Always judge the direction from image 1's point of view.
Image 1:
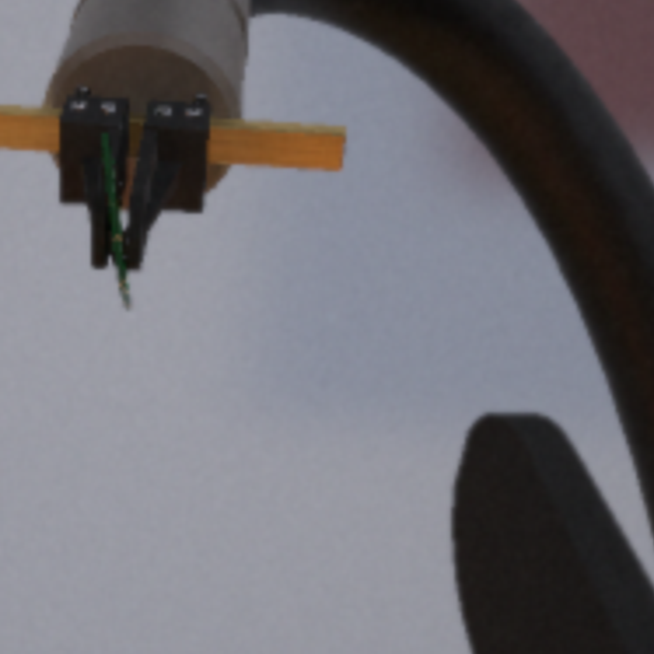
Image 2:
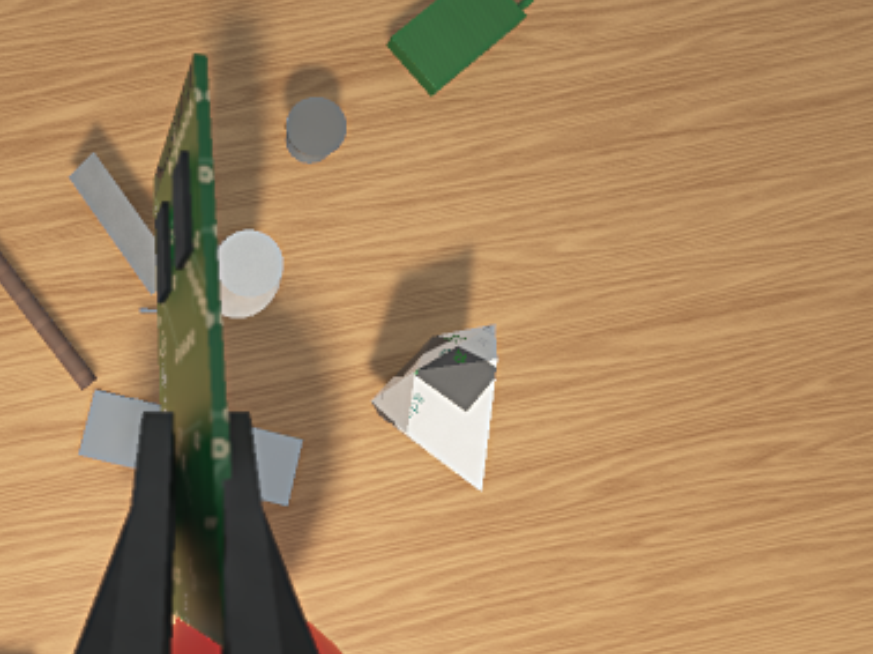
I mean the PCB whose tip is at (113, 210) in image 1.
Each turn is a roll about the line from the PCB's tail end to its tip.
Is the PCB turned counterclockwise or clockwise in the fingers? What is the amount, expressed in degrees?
12° counterclockwise
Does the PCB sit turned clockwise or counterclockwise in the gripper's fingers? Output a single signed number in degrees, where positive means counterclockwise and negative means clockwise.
12
